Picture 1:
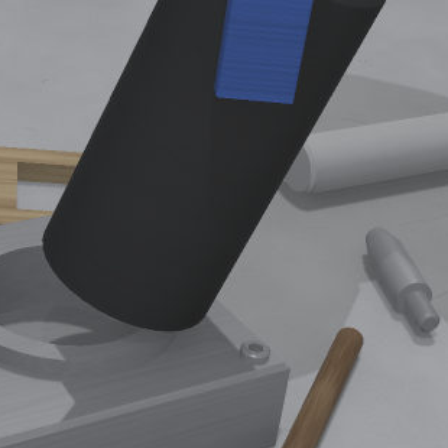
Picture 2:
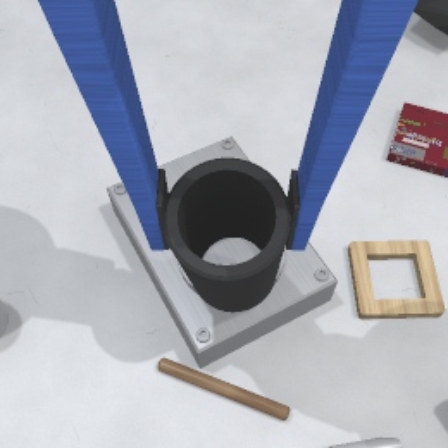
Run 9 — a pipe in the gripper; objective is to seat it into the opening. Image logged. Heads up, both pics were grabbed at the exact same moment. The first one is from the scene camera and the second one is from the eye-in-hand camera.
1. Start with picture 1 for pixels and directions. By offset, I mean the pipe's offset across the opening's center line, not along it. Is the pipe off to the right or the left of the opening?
It's off to the right.
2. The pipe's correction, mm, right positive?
-11.9 mm
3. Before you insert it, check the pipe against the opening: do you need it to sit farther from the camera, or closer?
Closer
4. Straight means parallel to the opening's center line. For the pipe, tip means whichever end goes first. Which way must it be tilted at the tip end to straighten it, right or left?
right
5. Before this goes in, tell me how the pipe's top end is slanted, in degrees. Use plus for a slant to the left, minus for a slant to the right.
-18°
